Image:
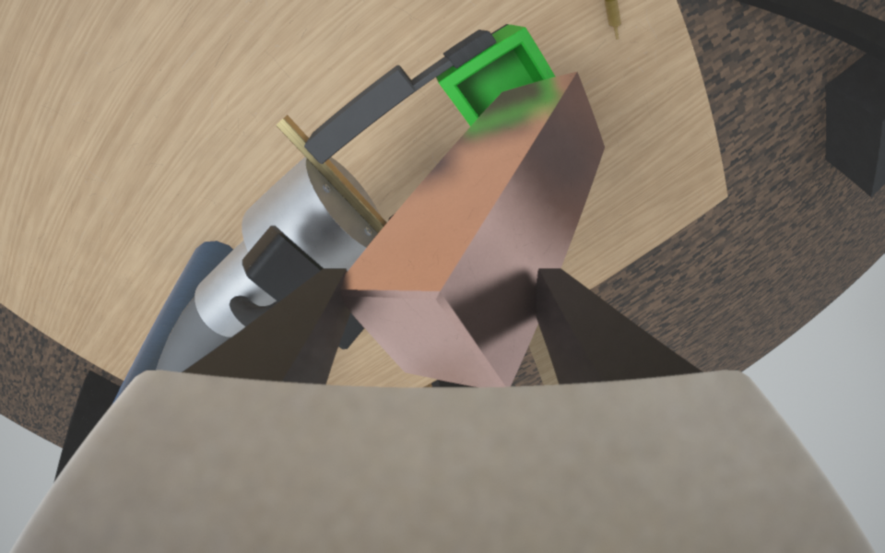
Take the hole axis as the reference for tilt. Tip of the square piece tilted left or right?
Right

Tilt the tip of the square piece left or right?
Left

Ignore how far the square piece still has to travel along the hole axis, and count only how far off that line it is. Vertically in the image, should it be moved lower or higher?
Higher

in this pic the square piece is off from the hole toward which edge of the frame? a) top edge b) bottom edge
b

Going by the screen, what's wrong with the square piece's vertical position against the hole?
It's low

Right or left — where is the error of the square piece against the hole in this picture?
Right

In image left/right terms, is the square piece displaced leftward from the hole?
No

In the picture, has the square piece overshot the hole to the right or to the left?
It has overshot to the right.

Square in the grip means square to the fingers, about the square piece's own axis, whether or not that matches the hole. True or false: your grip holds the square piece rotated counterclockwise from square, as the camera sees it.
True

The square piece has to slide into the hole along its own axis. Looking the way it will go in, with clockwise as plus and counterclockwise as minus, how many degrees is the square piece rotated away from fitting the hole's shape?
+7°

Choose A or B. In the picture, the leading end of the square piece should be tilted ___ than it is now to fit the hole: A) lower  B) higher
A

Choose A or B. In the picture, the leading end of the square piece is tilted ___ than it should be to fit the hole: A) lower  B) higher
B
